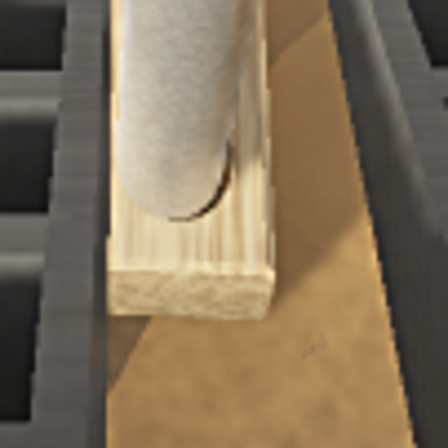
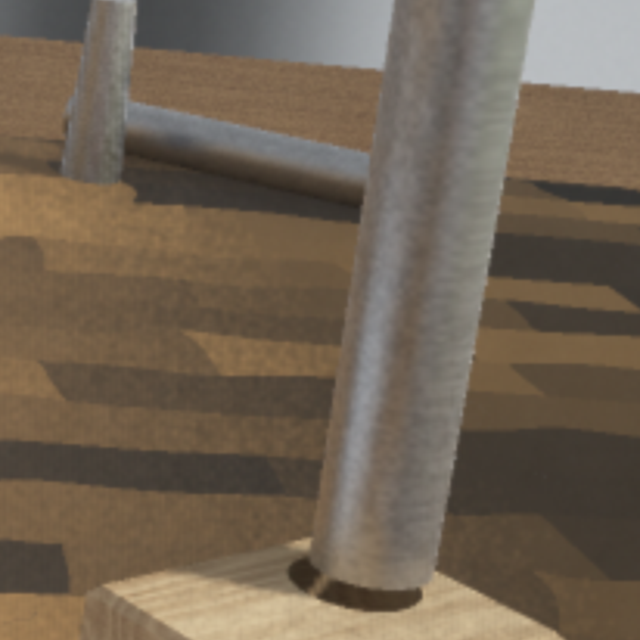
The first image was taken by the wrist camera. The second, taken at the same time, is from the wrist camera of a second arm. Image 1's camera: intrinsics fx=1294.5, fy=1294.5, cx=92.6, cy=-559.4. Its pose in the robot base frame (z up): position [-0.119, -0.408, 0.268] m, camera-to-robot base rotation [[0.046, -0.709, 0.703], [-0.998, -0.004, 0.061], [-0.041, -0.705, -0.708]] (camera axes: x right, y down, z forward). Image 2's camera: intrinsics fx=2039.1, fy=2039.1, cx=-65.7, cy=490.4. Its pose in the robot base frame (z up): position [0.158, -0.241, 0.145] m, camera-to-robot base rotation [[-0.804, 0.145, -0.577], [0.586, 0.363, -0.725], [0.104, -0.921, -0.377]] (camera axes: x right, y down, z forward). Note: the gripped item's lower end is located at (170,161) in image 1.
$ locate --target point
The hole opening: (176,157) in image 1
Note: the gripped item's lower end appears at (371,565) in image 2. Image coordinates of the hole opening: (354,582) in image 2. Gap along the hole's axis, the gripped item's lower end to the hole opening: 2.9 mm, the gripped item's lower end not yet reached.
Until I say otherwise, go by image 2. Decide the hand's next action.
Shift the gripped item 1.7 mm left. Then guide it straight in.
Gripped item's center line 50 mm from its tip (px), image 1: (184,44)
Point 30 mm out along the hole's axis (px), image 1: (177,94)
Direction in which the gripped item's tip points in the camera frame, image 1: [0.00, 0.71, 0.70]
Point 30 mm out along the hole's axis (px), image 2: (395,380)
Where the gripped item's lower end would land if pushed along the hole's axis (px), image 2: (367,583)
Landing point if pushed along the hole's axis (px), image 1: (170,166)
